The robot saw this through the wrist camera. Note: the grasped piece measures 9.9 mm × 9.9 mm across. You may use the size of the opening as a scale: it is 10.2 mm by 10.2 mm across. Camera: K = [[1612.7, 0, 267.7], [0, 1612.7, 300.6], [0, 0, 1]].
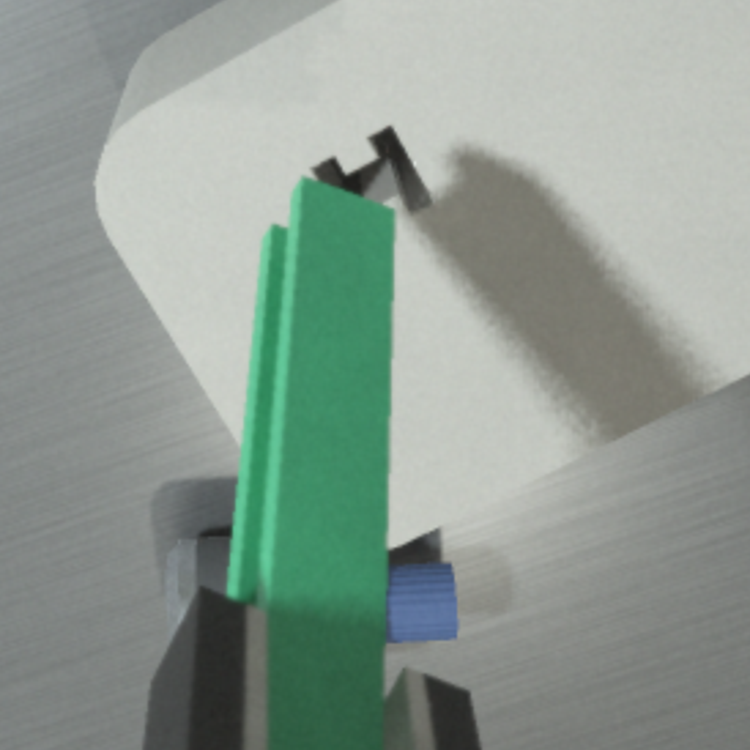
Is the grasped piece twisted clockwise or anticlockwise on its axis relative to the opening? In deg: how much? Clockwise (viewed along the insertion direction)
36° anticlockwise
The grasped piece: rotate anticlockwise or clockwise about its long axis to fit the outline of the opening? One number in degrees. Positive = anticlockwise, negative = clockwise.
-36
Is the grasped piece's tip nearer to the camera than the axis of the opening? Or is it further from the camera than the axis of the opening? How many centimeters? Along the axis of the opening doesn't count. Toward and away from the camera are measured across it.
0.46 cm nearer
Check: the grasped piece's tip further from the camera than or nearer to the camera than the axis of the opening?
nearer
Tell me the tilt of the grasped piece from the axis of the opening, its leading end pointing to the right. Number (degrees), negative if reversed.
9
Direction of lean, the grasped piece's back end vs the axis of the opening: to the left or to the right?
left
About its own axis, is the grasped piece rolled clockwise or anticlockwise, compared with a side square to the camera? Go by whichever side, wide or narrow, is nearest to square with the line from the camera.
clockwise
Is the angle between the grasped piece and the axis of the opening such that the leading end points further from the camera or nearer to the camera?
nearer
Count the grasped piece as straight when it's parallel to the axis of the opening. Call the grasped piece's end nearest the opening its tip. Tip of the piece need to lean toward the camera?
No
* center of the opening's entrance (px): (373, 185)
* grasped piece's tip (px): (327, 221)
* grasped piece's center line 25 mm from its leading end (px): (315, 425)
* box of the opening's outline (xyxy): [316, 129, 429, 239]
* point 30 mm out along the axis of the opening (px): (393, 273)
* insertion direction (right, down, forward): [-0.01, -0.35, 0.94]
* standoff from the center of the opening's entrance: 2.46 cm
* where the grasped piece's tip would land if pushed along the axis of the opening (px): (319, 155)
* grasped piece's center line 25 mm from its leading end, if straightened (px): (339, 311)
